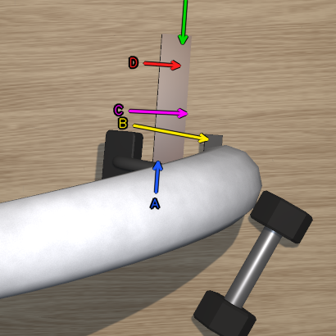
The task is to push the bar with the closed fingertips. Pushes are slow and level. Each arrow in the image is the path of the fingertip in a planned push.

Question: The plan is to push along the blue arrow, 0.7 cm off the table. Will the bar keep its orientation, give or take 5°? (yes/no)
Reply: yes
